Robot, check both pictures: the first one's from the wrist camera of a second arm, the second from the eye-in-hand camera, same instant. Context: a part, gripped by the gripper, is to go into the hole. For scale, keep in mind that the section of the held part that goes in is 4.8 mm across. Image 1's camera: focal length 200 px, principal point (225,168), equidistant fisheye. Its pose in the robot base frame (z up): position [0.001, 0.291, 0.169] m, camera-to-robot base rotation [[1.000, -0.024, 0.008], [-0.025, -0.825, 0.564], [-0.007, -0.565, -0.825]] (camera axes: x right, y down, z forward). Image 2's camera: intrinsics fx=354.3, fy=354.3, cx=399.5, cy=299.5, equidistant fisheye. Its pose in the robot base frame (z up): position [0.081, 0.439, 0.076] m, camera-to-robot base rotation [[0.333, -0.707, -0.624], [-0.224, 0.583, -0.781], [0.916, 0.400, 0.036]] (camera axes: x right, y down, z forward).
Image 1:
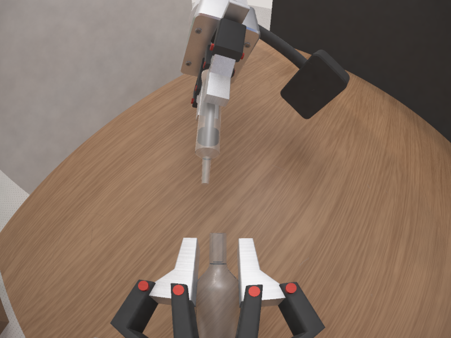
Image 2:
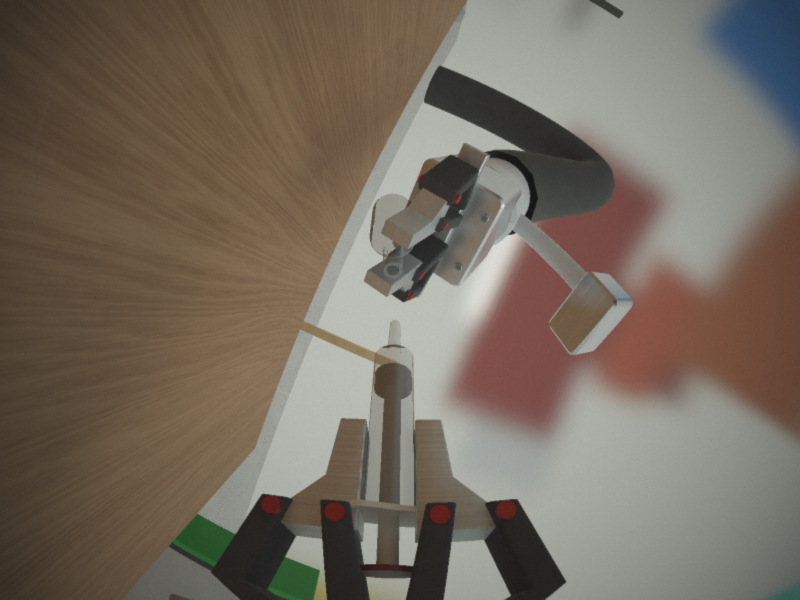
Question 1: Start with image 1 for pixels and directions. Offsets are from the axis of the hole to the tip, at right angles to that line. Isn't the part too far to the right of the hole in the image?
No
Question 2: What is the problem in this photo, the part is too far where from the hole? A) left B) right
A
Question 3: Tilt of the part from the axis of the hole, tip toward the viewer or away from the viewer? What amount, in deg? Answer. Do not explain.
toward, 2.0°
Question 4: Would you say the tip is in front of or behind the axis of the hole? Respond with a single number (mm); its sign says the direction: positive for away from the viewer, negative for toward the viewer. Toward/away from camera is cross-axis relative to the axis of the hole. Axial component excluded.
-2.7
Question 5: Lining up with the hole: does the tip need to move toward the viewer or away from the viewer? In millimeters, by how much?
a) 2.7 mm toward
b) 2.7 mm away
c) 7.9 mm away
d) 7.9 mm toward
b
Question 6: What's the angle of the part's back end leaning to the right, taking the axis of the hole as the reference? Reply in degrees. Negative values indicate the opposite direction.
1.5
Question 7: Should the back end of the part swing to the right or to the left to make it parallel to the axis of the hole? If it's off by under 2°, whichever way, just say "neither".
neither
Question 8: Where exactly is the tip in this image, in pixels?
(205,184)
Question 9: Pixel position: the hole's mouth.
(218,233)
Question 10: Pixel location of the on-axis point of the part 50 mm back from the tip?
(210,106)
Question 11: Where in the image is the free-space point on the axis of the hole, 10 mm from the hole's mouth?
(218,213)
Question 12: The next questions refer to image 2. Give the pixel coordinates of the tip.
(395,323)
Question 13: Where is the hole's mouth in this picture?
(392,270)
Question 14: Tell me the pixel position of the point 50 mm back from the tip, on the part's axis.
(391,442)
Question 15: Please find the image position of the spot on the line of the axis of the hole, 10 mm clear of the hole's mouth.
(392,285)
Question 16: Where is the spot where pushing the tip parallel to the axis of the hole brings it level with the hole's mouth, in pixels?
(394,284)
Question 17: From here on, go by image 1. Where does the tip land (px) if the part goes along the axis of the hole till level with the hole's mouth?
(204,232)
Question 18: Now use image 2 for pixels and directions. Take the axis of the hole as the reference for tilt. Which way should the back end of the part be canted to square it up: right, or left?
It should be canted right.
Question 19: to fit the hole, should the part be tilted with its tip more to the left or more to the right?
left
